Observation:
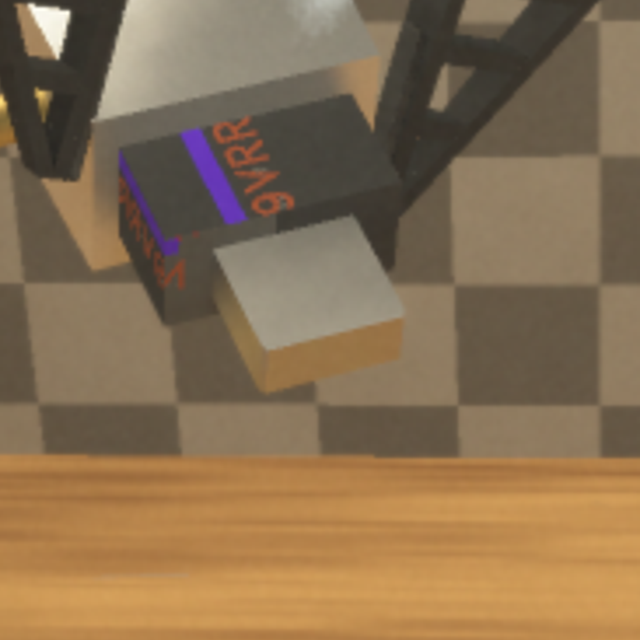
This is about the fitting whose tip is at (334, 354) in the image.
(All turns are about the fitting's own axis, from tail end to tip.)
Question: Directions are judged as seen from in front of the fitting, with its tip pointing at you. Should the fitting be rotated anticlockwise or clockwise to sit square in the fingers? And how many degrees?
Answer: 25° clockwise
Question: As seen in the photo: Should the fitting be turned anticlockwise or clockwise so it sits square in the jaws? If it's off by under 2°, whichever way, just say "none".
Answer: clockwise
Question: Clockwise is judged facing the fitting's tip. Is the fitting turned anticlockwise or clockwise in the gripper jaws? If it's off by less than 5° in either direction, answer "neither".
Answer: anticlockwise
